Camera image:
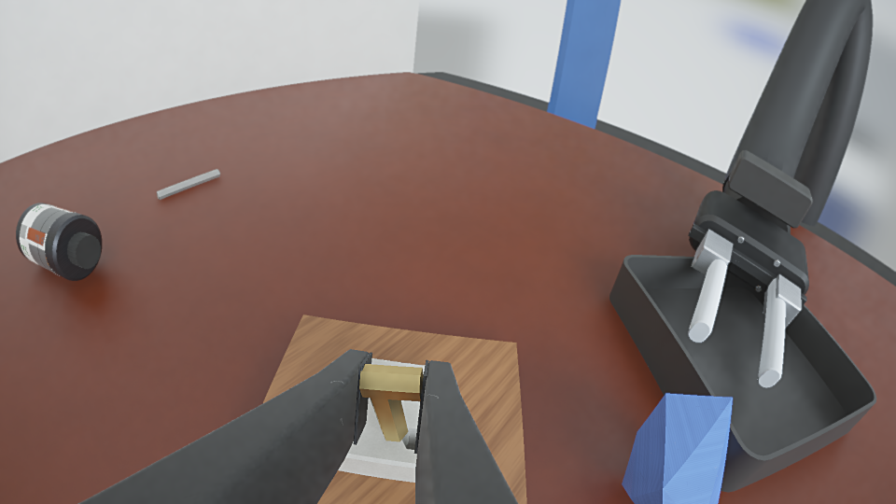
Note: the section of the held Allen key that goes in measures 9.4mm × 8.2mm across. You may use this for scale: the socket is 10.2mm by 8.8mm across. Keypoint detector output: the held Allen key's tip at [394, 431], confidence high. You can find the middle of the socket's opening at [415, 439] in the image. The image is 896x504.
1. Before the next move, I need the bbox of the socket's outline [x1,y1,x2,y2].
[401, 428, 429, 450]
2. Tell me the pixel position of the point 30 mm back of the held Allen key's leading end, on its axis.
[381, 386]
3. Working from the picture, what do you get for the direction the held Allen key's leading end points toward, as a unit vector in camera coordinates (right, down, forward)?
[0.03, 0.76, 0.65]
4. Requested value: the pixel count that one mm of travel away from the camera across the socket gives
2.4
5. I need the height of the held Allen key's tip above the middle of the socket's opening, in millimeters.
4 mm
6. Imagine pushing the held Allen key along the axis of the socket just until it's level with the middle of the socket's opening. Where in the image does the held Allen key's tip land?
[394, 436]
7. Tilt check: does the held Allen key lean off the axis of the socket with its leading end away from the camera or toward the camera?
Away
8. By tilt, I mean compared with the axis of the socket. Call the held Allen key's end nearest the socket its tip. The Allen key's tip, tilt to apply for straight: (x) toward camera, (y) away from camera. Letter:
x
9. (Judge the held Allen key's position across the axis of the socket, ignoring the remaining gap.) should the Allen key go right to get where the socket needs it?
yes
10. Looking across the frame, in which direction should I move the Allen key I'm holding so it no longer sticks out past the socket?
To the right.
